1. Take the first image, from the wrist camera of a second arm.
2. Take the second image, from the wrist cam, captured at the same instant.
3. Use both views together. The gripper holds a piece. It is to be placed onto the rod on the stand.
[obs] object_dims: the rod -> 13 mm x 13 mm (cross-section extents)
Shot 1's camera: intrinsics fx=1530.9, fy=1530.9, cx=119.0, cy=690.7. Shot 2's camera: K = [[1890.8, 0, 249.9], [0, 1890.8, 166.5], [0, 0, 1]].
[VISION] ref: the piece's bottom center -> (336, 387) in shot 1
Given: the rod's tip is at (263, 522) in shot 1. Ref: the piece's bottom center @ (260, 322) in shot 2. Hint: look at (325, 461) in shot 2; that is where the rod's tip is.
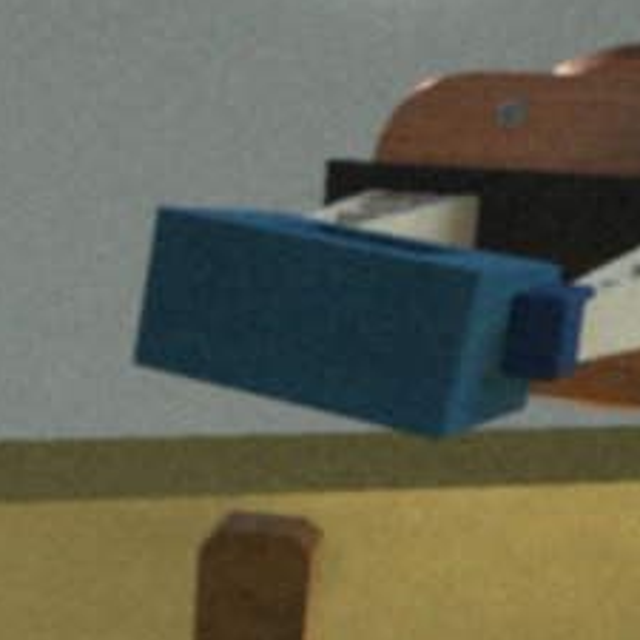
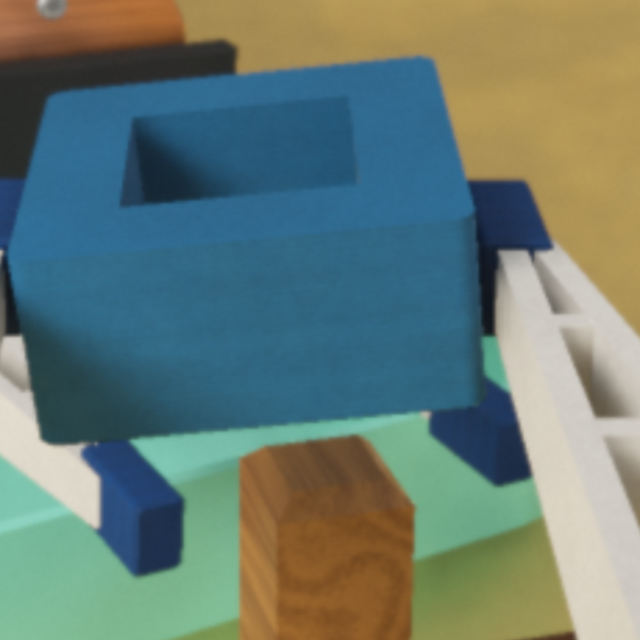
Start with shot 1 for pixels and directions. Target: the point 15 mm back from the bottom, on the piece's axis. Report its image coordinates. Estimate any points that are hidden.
(365, 252)
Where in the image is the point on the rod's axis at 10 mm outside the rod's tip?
(269, 437)
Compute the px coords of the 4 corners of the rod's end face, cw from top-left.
(231, 510), (306, 516), (297, 536), (219, 528)
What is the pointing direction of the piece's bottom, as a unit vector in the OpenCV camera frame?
[-0.16, 0.92, 0.36]
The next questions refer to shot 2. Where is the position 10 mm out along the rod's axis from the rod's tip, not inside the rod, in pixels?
(327, 363)
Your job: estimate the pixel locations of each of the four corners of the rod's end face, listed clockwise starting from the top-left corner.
(265, 445), (356, 433), (387, 478), (292, 491)
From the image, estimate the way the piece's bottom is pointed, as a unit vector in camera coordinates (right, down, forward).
[0.11, 0.91, 0.39]
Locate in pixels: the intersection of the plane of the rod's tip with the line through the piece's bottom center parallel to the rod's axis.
(260, 483)
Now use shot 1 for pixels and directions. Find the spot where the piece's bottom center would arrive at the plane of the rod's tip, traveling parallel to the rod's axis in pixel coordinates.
(324, 523)
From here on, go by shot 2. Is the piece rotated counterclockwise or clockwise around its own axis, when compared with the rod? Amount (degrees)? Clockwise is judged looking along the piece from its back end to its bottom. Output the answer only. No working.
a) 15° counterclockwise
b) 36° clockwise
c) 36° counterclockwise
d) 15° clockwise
d
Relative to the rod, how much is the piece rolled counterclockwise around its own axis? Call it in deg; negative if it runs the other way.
-15
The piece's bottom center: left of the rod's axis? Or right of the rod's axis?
left
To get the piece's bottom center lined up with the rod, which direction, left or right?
right
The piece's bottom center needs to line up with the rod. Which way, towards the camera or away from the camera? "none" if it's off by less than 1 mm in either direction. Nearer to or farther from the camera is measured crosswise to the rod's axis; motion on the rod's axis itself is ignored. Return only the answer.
away
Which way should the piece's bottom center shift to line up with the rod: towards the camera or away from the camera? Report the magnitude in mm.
away, 4.2 mm
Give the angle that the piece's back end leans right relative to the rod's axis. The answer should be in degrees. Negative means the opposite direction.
-6
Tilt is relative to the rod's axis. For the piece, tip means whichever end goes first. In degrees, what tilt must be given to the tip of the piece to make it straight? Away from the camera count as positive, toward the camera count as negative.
-4°
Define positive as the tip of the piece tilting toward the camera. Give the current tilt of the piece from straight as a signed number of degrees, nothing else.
-4
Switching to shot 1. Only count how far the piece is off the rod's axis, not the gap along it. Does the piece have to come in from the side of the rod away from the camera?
Yes
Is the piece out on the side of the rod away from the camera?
Yes
